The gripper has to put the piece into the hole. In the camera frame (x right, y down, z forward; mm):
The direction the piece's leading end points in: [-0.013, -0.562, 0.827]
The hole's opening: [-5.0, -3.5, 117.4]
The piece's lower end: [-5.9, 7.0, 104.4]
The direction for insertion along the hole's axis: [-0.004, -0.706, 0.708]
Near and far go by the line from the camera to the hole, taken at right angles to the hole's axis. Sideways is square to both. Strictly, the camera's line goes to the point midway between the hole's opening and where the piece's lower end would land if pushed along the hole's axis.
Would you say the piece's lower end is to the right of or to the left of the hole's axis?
left
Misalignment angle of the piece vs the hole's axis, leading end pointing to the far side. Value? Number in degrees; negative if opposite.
+10.7
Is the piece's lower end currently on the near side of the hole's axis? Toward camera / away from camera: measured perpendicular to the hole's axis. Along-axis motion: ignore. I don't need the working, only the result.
yes
